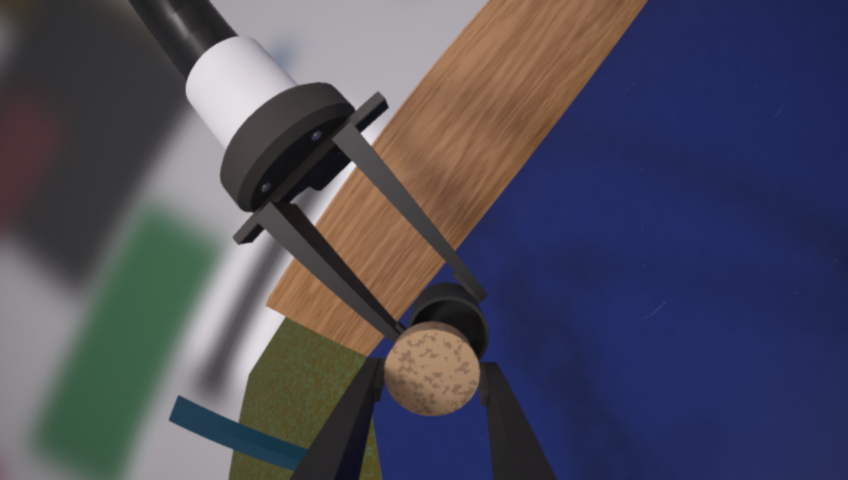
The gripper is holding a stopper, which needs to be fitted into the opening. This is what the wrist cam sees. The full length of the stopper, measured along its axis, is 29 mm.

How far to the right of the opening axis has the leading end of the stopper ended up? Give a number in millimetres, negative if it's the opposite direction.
-6.6
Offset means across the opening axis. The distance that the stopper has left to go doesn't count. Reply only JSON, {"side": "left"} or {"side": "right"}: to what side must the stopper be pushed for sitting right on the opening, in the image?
{"side": "right"}
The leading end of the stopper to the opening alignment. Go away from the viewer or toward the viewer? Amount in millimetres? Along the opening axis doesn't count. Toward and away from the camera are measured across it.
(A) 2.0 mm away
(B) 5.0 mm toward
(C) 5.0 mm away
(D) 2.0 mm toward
B
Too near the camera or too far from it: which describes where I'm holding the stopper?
Too far from it.
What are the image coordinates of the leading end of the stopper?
(432, 349)
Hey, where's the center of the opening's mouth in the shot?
(447, 336)
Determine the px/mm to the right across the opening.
2.3
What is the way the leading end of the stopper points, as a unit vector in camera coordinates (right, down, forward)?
[0.04, -0.05, 1.00]
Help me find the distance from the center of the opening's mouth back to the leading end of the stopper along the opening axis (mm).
1.9 mm
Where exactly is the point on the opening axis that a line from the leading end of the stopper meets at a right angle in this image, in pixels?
(447, 338)
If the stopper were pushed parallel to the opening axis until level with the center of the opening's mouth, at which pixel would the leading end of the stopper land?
(433, 347)
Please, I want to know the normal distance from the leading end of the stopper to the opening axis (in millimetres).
8.2 mm
